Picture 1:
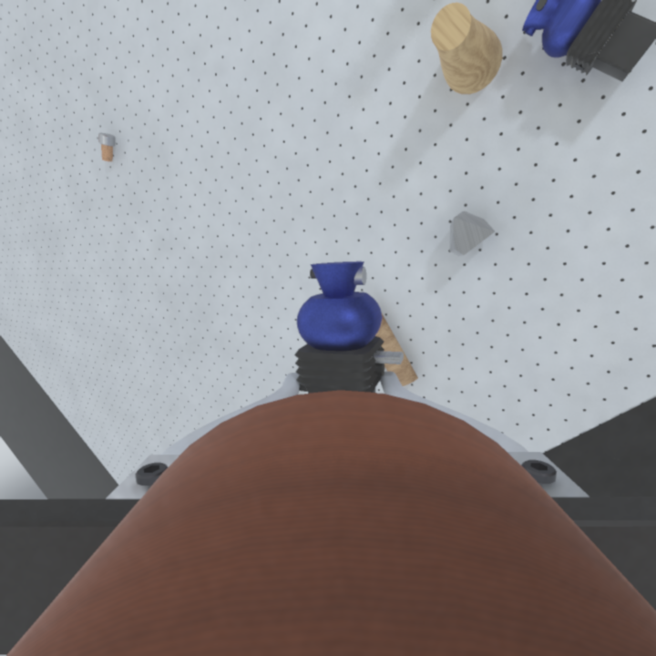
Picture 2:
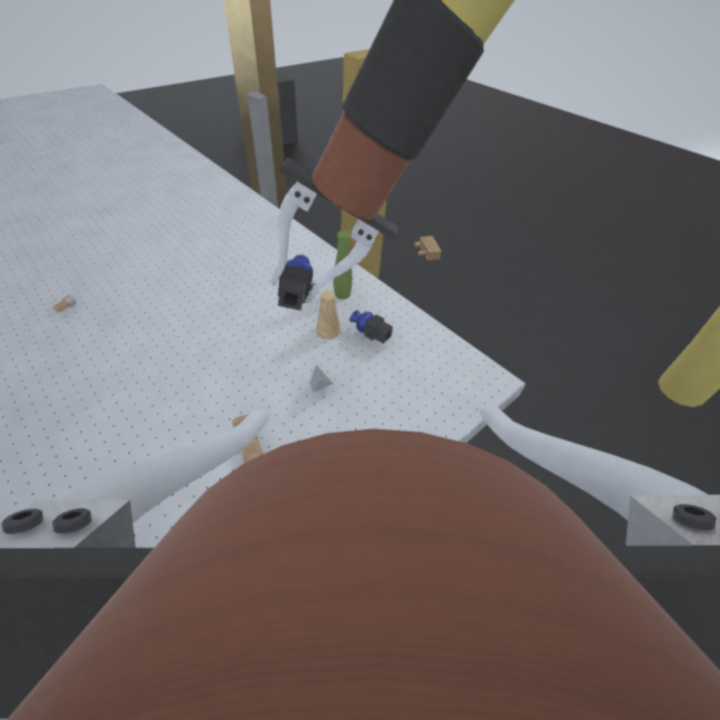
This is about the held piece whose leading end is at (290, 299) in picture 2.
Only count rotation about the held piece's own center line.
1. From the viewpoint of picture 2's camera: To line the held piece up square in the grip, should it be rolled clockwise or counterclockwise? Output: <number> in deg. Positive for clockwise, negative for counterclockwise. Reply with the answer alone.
18.1

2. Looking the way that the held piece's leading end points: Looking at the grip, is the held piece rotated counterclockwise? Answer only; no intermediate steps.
No

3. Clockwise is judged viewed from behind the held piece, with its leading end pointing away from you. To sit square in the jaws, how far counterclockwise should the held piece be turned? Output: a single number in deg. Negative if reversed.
18.1

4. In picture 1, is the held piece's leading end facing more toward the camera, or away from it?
Away

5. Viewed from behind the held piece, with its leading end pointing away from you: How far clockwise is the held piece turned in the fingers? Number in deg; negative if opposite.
18.1
